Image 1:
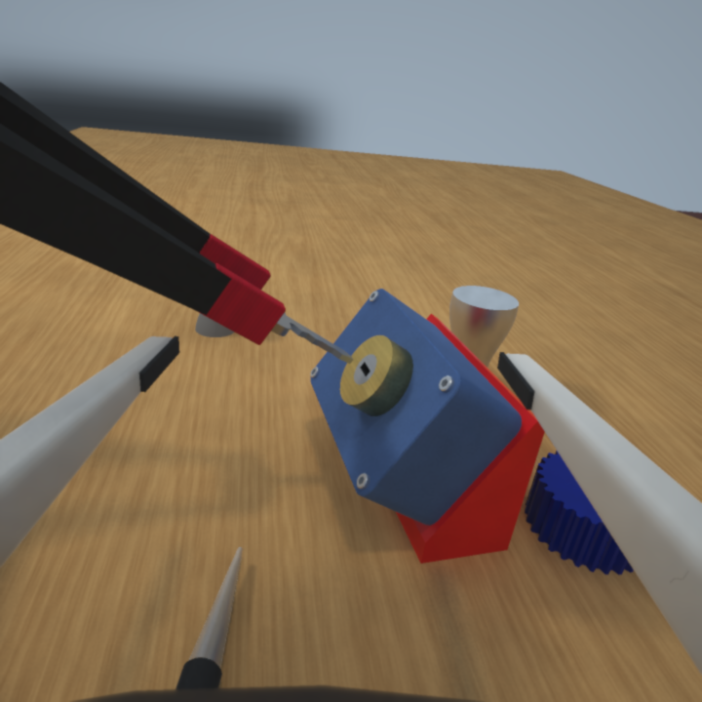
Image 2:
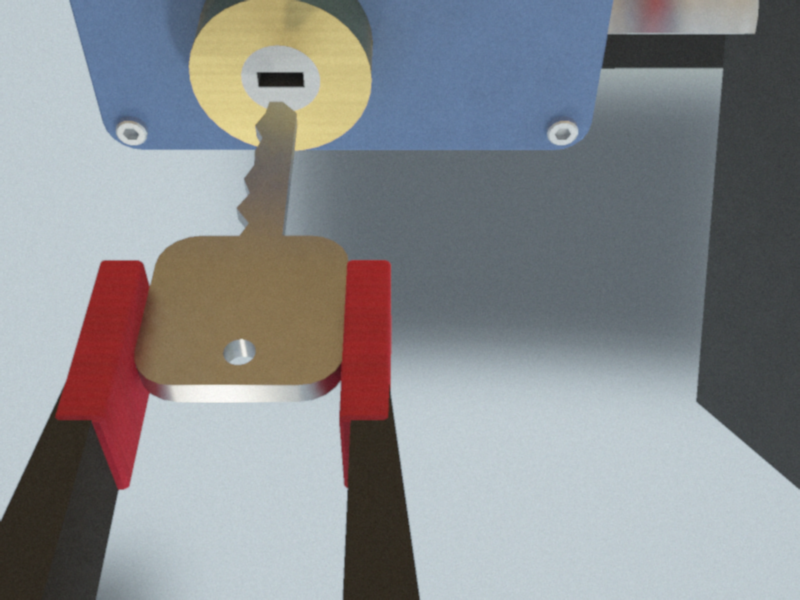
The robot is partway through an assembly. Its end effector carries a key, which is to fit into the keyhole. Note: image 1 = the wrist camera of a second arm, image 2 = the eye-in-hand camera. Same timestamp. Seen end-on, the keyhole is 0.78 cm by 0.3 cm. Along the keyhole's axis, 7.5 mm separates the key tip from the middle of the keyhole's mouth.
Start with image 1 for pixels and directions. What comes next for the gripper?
It's lined up and straight, so slide it straight in.
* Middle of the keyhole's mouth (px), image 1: [365, 369]
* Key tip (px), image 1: [351, 360]
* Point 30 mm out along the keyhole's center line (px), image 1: [304, 332]
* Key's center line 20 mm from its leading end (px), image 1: [309, 336]
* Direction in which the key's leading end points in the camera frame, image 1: [0.75, 0.45, 0.48]
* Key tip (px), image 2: [276, 107]
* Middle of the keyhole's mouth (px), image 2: [280, 79]
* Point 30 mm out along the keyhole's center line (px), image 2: [263, 200]
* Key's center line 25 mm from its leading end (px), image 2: [261, 212]
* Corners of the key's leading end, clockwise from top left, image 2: [269, 101], [282, 101], [283, 113], [270, 113]
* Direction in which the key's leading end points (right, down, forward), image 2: [0.00, -0.74, 0.68]
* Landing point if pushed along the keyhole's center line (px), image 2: [280, 79]
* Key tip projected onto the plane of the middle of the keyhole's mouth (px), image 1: [365, 369]
